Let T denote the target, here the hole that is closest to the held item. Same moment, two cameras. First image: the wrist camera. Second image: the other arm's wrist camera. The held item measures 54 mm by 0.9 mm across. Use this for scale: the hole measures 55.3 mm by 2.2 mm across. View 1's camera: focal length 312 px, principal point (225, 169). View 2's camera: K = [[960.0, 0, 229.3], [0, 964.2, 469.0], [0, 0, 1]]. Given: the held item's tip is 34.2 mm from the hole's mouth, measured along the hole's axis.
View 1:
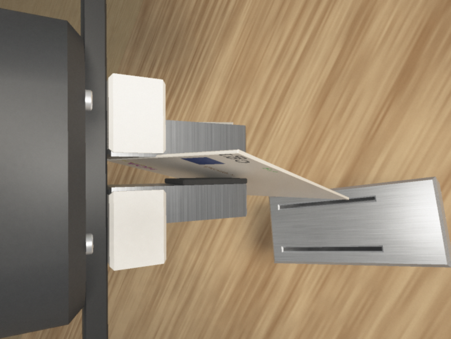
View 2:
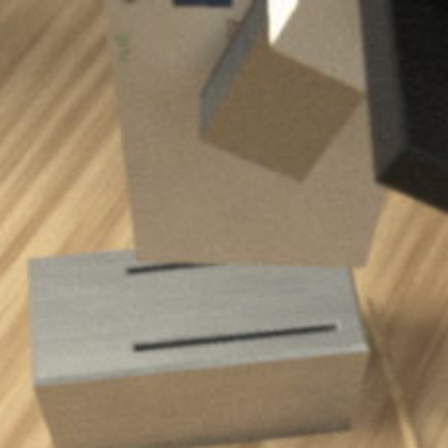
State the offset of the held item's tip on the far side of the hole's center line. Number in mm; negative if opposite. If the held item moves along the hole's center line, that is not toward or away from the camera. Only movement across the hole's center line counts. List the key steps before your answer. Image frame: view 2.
View 2: tip at (251, 263), hole at (236, 336)
View 1: tip at (292, 196), hole at (322, 203)
Let g be the gap along the axis, d the offset away from view 2's camera, and s the offset to the right in view 2
s ≈ 3.2 mm
In view 2 it looks 16.9 mm out along the axis: 0.55 g + 0.83 d - 0.01 s = 16.9
In view 1 it looks -2.4 mm across the axis (down is positive): 1.0 d = -2.4
Solving: g = 34.4 mm, d = -2.4 mm
Answer: -2.4
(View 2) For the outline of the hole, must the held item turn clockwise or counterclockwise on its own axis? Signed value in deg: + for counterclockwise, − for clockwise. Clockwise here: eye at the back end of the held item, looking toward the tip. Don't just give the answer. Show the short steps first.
Across its tip, its midline runs from (142, 261) to (359, 266)
Matched to the hole, that would run from (143, 274) to (357, 253)
So it's rolled about 8° clockwise
Answer: +8
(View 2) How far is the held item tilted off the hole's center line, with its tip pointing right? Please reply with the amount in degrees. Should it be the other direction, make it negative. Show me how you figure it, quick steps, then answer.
Tip at (251, 263)
30 mm back along its center line: (257, 184)
If it were straight, that would be at (254, 173)
The difference has a component of 3.2 px right
At about 4.82 px/mm, that's 3.2 / 4.82 = 0.7 mm
Its back end leans asin(0.7 / 30) = 1° that way, so its tip points left
Answer: -1
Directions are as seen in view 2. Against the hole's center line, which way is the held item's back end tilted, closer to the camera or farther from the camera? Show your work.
If it were straight, the held item would be seen about 38° from end-on
It's seen about 33° from end-on
Its back end leans 38 - 33 = 5° closer to the camera, so its tip points farther from the camera
Answer: closer
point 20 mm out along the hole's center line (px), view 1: (309, 202)
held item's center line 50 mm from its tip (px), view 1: (233, 178)
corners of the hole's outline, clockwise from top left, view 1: (279, 205), (373, 196), (374, 200), (279, 208)
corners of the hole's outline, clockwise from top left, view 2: (134, 343), (336, 322), (337, 328), (135, 350)
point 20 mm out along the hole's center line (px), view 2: (237, 291)
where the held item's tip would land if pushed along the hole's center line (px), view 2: (248, 343)
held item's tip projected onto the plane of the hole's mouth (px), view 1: (317, 198)
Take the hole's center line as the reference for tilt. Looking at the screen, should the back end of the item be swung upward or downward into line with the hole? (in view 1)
downward
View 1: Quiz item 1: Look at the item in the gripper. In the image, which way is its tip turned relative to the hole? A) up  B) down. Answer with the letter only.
B
